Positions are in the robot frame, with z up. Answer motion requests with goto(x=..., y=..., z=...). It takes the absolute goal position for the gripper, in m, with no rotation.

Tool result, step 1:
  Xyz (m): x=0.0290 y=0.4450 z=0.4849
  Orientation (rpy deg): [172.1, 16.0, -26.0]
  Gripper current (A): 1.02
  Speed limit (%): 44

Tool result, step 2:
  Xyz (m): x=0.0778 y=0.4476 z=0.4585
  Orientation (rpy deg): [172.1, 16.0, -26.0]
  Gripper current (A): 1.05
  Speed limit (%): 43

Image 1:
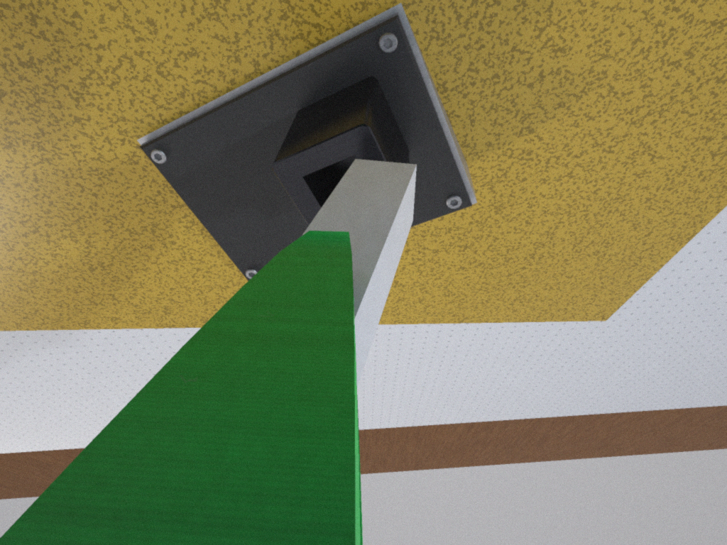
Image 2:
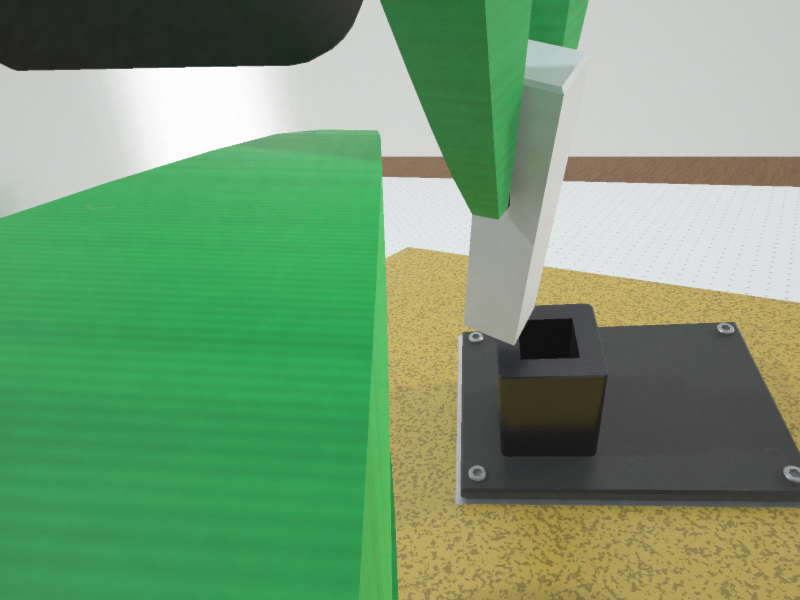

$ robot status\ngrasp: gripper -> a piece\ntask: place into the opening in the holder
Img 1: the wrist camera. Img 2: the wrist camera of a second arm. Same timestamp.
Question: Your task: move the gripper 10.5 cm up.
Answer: goto(x=0.0778, y=0.4476, z=0.5635)
